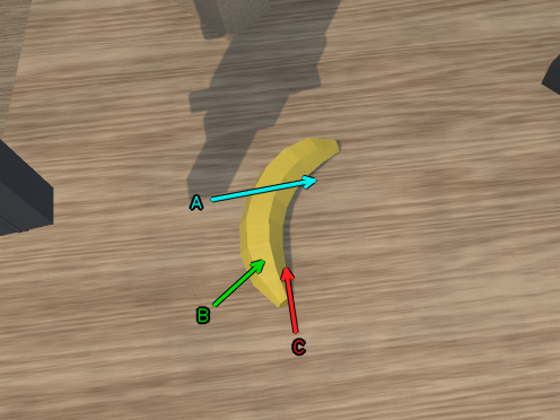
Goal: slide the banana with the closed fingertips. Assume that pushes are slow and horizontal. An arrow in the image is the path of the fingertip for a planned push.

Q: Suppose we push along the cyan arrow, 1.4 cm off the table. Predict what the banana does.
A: It slides, and turns clockwise by about 40° (seen from above).
